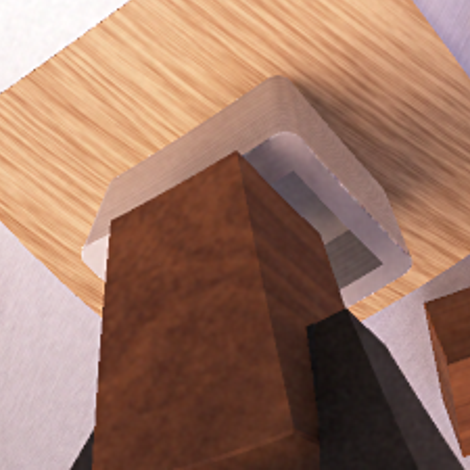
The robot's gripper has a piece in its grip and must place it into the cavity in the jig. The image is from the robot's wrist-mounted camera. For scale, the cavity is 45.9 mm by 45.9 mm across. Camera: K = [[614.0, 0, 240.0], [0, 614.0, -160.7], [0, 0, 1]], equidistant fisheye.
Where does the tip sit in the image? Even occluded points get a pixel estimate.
(217, 229)

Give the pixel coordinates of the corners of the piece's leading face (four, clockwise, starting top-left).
(114, 219), (235, 151), (316, 232), (203, 292)

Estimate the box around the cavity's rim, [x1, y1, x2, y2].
[163, 170, 383, 332]

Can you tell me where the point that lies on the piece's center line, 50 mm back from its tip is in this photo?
(238, 380)

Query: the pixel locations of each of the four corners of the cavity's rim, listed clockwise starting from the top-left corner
(163, 247), (293, 170), (383, 264), (259, 332)

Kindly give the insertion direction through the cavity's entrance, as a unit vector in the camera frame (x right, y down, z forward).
[0.01, 0.01, 1.00]

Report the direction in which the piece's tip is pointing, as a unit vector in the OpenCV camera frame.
[-0.11, -0.12, 0.99]

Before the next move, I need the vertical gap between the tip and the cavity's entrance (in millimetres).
10 mm

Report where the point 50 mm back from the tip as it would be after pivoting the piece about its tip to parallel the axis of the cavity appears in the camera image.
(208, 363)

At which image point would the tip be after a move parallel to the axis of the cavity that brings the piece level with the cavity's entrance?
(219, 209)

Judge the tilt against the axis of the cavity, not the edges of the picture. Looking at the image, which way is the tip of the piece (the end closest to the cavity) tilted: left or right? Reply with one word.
left

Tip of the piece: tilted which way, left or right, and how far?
7° to the left

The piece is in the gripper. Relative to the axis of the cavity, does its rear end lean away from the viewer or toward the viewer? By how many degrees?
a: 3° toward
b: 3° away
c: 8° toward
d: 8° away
d

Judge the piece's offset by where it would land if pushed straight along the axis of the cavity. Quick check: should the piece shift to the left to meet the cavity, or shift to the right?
It should shift to the right.

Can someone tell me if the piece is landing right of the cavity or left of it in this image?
It's landing left of it.

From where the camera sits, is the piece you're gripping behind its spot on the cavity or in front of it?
In front

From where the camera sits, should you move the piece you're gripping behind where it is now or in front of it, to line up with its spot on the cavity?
Behind

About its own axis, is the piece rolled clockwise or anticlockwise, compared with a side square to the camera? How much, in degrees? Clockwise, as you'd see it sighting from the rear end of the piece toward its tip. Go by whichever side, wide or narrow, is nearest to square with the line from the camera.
anticlockwise, 31°

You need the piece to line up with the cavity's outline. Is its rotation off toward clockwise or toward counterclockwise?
It's off toward clockwise.

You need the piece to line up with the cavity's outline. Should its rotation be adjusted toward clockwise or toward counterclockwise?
It should be adjusted toward counterclockwise.

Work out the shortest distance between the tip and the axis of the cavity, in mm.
25 mm
